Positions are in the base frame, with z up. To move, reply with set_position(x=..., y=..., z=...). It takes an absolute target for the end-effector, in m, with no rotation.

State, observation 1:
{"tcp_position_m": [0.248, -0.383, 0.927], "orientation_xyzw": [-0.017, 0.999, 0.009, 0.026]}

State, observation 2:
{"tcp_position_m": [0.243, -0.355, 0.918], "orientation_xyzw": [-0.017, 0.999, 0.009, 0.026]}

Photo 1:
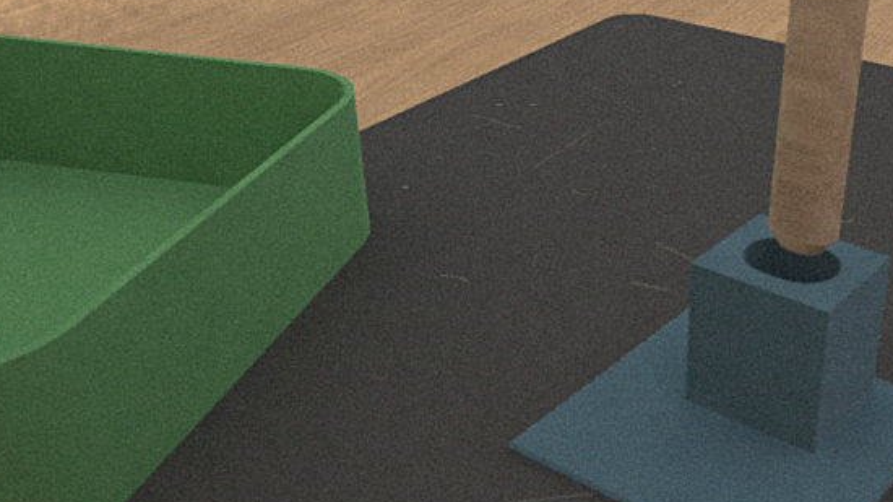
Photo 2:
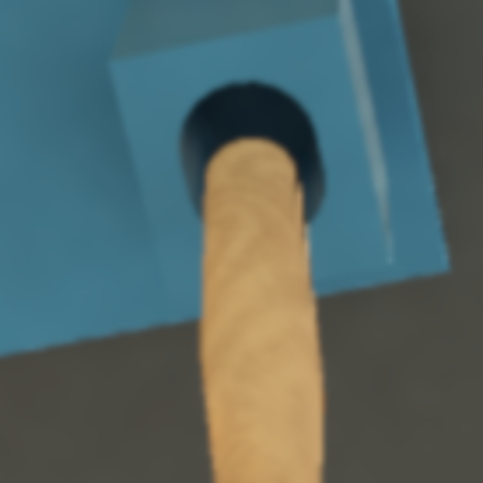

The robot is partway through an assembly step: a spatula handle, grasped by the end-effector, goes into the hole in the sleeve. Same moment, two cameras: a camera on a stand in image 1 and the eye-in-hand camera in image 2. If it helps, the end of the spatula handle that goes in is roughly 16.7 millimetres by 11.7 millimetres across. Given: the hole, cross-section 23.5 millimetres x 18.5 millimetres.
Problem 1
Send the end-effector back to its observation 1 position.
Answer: set_position(x=0.248, y=-0.383, z=0.927)

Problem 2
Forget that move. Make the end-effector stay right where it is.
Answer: set_position(x=0.243, y=-0.355, z=0.918)

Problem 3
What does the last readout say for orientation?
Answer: [-0.017, 0.999, 0.009, 0.026]

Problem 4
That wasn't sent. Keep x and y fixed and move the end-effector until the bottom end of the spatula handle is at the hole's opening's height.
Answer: set_position(x=0.243, y=-0.355, z=0.914)
